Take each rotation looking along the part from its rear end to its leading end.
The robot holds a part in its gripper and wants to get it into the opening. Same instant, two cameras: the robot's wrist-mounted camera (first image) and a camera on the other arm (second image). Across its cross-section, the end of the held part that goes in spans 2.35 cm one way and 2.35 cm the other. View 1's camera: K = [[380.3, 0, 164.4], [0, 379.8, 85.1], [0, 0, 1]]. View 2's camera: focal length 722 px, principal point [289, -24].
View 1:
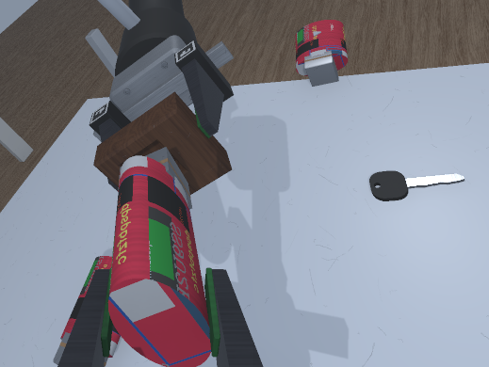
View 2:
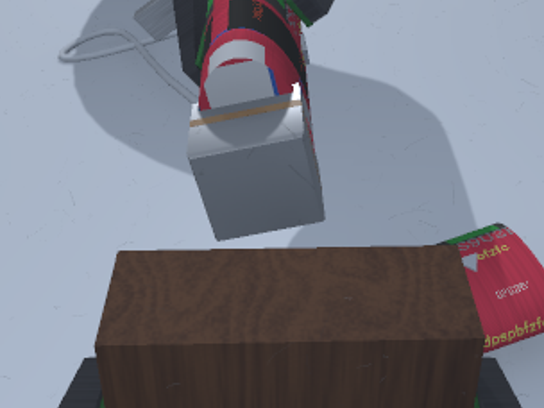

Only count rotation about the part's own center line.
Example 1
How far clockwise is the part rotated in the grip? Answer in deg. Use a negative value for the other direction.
-27
